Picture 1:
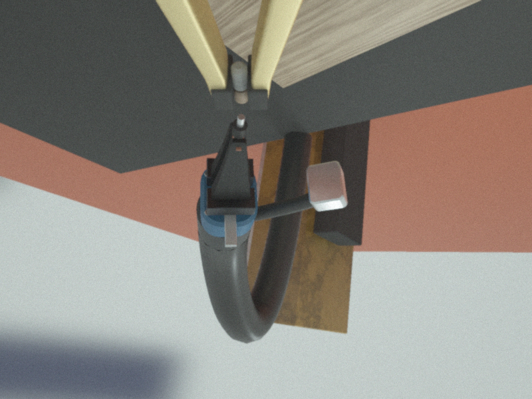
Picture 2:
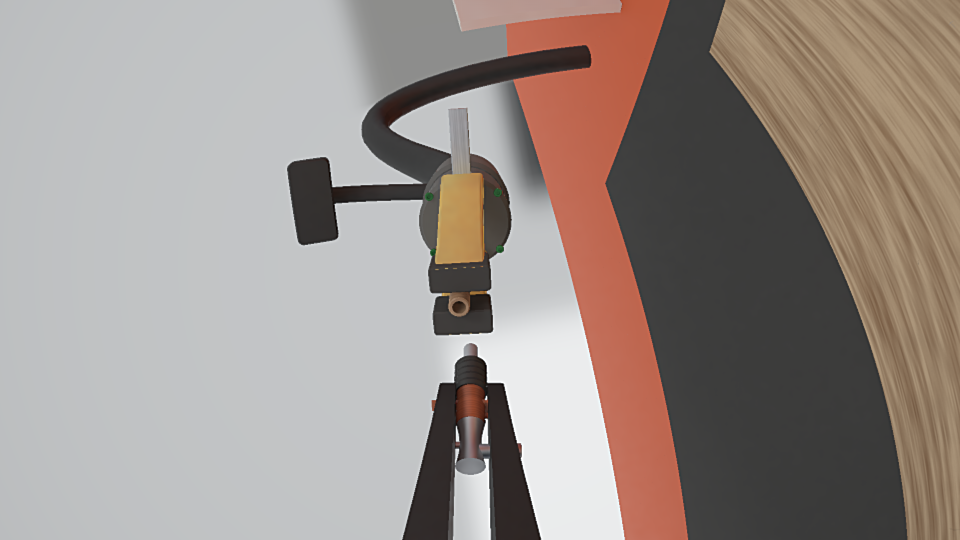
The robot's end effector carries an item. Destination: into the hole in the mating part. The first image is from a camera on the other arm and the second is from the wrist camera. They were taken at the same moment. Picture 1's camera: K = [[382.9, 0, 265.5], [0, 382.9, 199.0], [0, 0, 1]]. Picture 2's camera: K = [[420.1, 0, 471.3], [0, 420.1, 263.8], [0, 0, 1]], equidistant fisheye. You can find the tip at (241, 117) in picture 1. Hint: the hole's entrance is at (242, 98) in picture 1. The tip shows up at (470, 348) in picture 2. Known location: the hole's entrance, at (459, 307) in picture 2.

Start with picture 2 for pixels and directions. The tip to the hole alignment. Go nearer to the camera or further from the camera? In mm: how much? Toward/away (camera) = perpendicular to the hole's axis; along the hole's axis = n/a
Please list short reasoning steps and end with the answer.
Picture 2: tip at (470, 348), hole at (459, 307)
Picture 1: tip at (241, 117), hole at (242, 98)
Let g be the gap along the axis, d the offset away from picture 2's camera, and s the offset to the right in picture 2
s ≈ 3.8 mm
In picture 2 it looks 11.1 mm out along the axis: 0.43 g + 0.9 d - 0.03 s = 11.1
In picture 1 it looks 9.9 mm out along the axis: 0.56 g - 0.02 d - 0.83 s = 9.9
Solving: g = 23.4 mm, d = 1.3 mm
Final answer: Nearer, 1.3 mm
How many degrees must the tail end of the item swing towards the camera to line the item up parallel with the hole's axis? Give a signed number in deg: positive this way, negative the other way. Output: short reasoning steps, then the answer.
If it were straight, the item would be seen about 31° from end-on
It's seen about 39° from end-on
Its tail end leans 39 - 31 = 8° further from the camera, so its tip points nearer to the camera
Final answer: +8
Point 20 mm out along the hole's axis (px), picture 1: (244, 119)
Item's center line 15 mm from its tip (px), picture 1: (239, 130)
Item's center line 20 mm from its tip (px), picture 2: (470, 400)
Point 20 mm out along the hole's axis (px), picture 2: (457, 337)
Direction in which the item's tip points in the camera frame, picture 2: [0.00, -0.46, 0.89]
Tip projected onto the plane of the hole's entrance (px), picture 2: (470, 311)
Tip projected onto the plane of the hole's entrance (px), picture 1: (238, 91)
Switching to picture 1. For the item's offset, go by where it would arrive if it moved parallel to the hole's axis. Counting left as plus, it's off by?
1.4 mm
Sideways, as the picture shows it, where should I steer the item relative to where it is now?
Further right
